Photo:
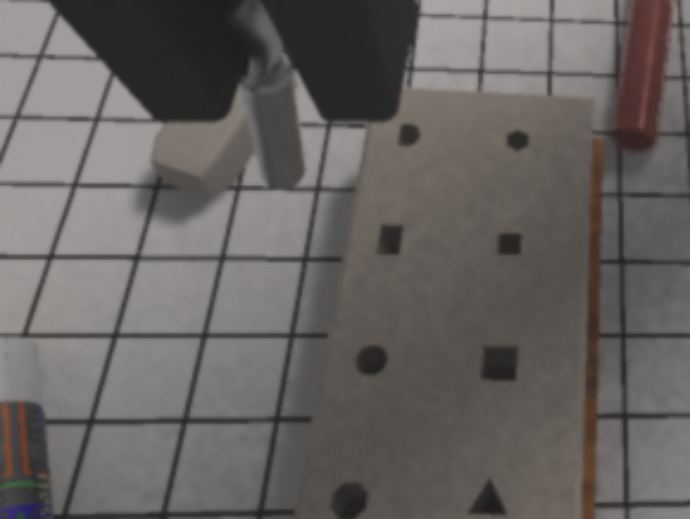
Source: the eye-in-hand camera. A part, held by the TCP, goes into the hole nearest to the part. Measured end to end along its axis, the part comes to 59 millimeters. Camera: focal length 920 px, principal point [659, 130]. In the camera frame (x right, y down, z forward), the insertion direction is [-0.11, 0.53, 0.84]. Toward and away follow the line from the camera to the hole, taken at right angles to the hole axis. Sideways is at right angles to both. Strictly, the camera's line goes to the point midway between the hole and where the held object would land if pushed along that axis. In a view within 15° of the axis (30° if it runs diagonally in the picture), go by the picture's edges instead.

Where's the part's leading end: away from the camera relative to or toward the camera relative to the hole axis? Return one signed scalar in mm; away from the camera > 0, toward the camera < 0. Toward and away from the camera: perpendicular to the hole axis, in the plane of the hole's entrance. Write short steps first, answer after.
Bottom at [283, 172], hole at [371, 360]
Gap along the axis ≈ 82.1 mm
Pushed straight in, it lands at [372, 363]
Its miss has a component of 3.6 px toward the camera
Scale that way ≈ 4.44 px/mm
Offset = 3.6 / 4.44 = 0.8 mm
So: -0.8

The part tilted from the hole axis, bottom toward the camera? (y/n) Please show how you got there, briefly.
If it were straight, the part would be seen about 33° from end-on
It's seen about 26° from end-on
Its top leans 33 - 26 = 7° toward the camera, so its bottom points away from the camera
So: no
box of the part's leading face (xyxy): [265, 157, 301, 187]
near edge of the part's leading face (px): [289, 186]
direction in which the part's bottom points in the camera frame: [-0.27, 0.47, 0.84]
